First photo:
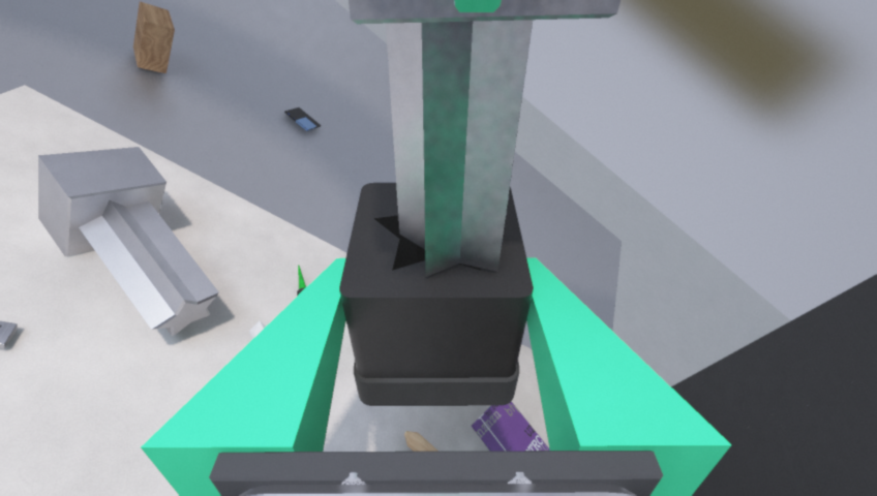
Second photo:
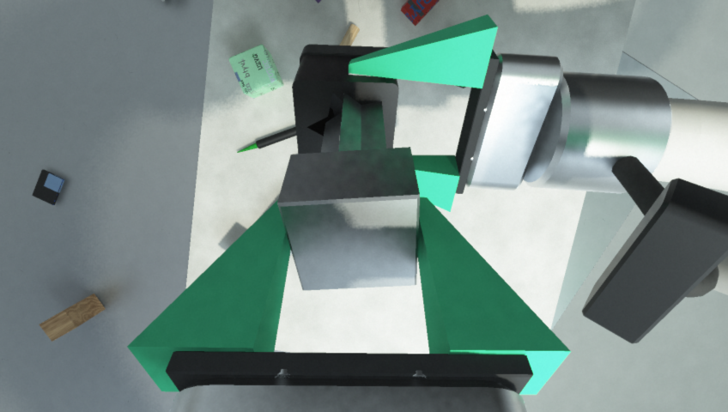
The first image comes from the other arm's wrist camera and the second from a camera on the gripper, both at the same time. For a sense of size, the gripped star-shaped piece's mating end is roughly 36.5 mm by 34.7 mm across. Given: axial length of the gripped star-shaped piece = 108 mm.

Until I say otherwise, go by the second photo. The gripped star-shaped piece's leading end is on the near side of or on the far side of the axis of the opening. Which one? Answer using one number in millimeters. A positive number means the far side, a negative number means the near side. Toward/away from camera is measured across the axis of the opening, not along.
-6.5
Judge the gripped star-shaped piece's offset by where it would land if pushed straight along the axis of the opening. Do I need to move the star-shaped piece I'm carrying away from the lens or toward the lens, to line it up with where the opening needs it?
I need to move it away from the lens.
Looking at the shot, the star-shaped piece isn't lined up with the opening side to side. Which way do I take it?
Left
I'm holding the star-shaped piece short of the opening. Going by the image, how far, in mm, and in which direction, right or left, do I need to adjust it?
6.9 mm, left
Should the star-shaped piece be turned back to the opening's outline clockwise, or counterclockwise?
clockwise
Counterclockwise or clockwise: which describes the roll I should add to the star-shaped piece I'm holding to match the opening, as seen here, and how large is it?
Clockwise, 6°.
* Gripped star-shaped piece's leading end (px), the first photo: (454, 244)
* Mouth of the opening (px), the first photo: (436, 231)
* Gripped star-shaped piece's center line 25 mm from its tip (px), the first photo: (457, 181)
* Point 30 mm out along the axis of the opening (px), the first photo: (436, 155)
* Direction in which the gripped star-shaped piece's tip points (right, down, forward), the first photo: [-0.01, 0.74, 0.67]
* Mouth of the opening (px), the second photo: (345, 128)
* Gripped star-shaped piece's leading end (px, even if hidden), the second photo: (357, 119)
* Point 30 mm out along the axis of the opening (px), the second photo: (343, 154)
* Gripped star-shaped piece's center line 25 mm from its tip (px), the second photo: (356, 140)
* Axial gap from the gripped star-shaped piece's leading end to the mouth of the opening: 0.2 mm
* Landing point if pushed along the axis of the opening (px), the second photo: (357, 119)
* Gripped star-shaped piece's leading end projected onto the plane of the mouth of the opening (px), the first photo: (454, 244)
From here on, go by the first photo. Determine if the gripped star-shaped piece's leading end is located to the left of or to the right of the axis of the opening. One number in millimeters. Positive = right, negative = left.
6.5
